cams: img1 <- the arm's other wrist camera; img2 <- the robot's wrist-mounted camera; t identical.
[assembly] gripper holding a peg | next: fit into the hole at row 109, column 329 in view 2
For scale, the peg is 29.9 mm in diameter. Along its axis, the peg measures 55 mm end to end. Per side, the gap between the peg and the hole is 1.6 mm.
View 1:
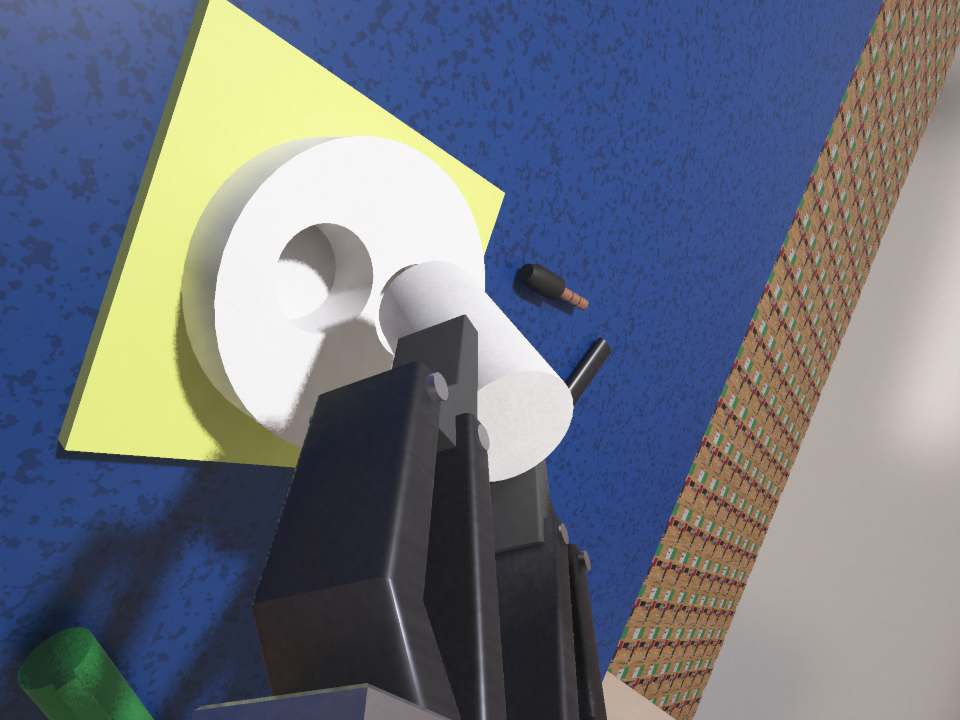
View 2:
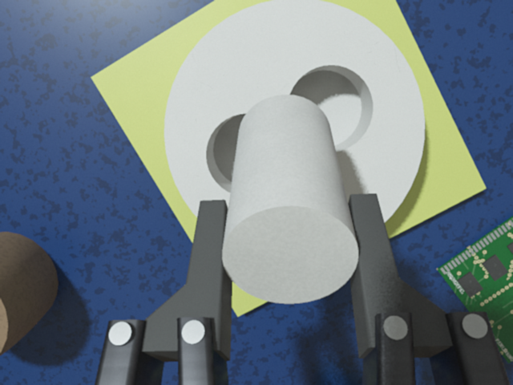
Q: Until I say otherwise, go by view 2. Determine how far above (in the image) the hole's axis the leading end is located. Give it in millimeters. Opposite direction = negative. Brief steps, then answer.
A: Leading end at (284, 138), hole at (329, 109)
Gap along the axis ≈ 29.4 mm
Pushed straight in, it lands at (282, 133)
Its miss has a component of 23.8 px toward the bottom of the picture
Scale that way ≈ 2.62 px/mm
Offset = 23.8 / 2.62 = 9.1 mm
Answer: -9.1
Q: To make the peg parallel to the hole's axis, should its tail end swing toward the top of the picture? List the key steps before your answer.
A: Leading end at (284, 138)
50 mm back along its center line: (289, 244)
If it were straight, that would be at (291, 153)
The difference has a component of 95.8 px toward the bottom of the picture
At about 4.46 px/mm, that's 95.8 / 4.46 = 21.5 mm
Its tail end leans asin(21.5 / 50) = 25° that way, so its leading end points toward the top of the picture
Answer: yes
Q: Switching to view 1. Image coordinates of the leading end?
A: (430, 309)
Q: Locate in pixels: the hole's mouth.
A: (414, 312)
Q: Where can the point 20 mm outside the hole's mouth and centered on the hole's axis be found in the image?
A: (454, 324)
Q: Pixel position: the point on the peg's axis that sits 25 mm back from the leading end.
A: (461, 356)
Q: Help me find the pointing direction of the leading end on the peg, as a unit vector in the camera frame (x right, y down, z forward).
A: [-0.37, -0.54, 0.76]
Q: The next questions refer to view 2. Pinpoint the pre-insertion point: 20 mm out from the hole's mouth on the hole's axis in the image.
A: (337, 109)
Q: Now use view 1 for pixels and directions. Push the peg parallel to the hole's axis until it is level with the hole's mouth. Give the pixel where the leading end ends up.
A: (370, 292)
